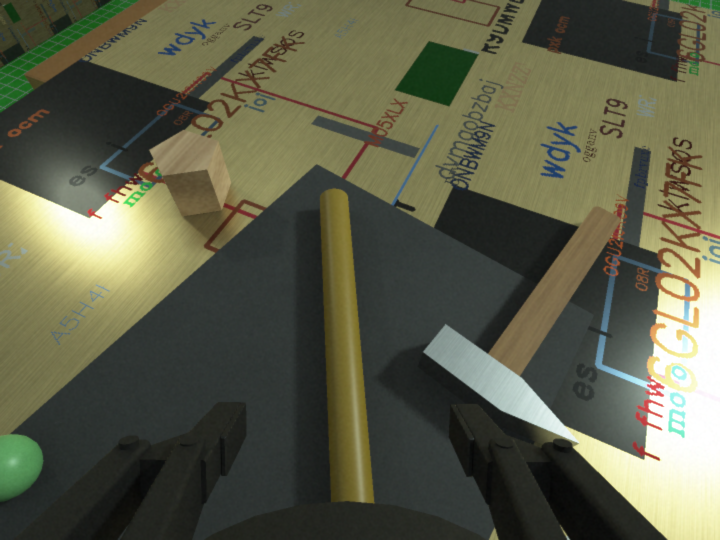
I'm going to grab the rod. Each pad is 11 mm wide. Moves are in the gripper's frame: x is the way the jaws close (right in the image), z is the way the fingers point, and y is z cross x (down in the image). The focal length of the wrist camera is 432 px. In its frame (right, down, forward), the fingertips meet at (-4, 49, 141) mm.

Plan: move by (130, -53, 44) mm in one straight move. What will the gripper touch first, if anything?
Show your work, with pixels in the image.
Path of the gripper's tip: (348, 419) to (661, 254)
Height above the table: 109 mm to 109 mm
Nothing is in the way.
Answer: Nothing

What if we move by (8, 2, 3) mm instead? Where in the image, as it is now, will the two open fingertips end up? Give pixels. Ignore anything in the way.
(273, 422) and (471, 423)

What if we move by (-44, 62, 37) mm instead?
(163, 518) and (319, 518)

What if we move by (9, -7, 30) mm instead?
(288, 368) and (455, 369)
